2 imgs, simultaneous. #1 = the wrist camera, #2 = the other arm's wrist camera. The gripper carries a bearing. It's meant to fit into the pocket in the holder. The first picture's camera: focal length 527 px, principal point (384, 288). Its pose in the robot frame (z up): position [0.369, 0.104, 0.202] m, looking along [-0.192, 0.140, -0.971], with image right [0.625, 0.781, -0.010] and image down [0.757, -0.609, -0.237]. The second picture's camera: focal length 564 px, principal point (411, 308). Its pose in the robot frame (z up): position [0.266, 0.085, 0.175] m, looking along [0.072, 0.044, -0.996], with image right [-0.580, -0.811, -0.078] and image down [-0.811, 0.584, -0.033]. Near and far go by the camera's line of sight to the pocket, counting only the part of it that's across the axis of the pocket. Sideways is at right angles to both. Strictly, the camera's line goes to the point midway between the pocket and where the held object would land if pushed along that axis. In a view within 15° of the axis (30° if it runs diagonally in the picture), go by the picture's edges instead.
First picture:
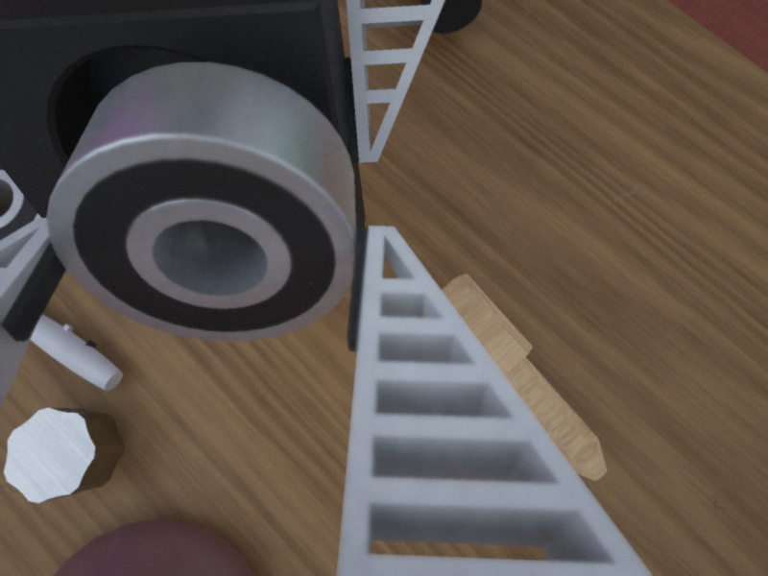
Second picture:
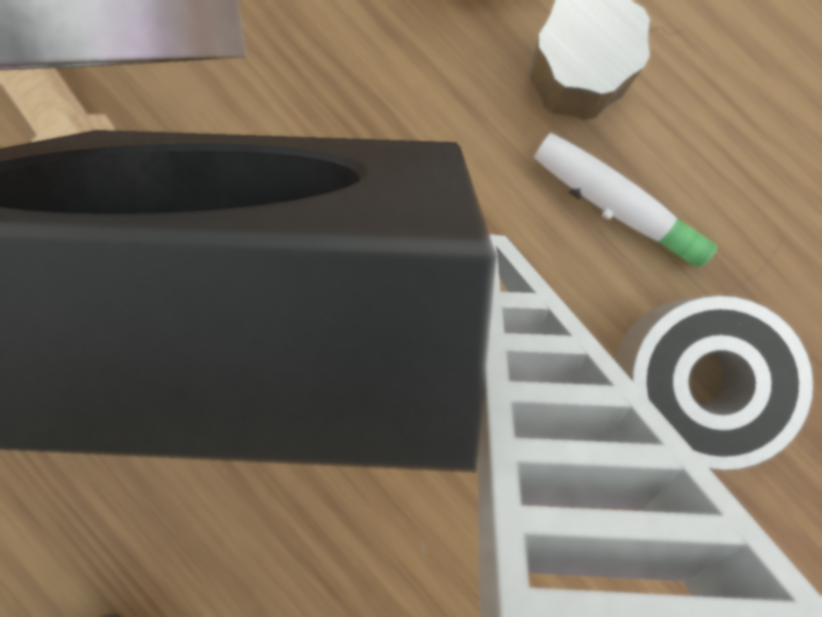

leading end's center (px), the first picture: (226, 185)
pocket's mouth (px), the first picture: (180, 163)
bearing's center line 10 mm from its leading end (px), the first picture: (218, 223)
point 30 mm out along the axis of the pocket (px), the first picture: (132, 277)
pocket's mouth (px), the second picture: (181, 168)
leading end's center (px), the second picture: (43, 66)
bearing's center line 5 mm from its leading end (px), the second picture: (29, 18)
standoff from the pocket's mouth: 11.9 mm
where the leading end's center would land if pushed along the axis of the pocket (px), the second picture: (64, 169)
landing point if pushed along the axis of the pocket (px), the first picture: (239, 145)
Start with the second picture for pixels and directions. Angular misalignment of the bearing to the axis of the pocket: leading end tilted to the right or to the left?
right
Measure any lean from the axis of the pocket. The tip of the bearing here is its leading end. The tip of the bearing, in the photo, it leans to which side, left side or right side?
right
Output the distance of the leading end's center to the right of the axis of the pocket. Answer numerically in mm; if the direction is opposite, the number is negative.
-13.3
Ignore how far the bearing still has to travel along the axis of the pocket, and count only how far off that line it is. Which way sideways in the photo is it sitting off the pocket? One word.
left
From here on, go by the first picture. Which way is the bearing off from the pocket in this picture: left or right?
right
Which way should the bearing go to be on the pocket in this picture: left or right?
left
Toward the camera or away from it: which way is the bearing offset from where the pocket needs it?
Toward
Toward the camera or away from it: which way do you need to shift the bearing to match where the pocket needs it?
Away
